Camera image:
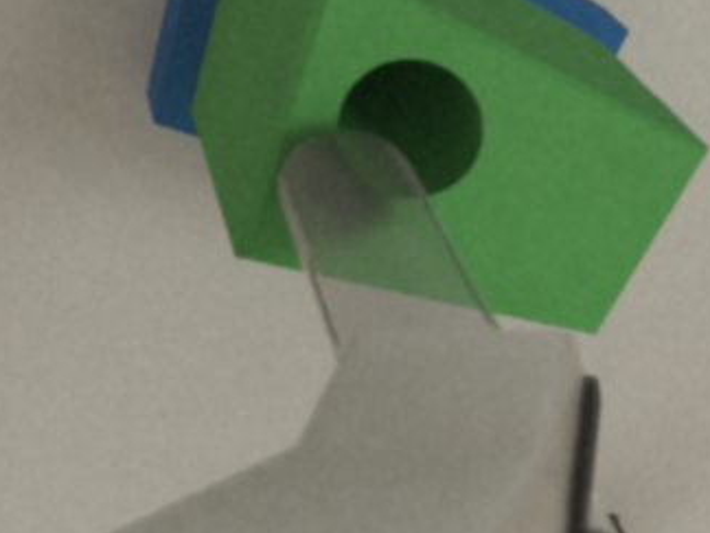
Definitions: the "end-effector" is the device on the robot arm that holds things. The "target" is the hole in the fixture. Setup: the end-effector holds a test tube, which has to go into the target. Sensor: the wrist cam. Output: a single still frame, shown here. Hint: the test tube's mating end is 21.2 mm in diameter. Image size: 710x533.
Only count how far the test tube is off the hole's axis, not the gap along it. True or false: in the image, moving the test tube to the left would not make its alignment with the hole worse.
False
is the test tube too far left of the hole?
yes
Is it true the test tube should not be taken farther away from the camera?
Yes
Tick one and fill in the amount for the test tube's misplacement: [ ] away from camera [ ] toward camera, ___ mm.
Away from camera, 3 mm
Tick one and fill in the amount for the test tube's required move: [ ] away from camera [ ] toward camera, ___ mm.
Toward camera, 3 mm
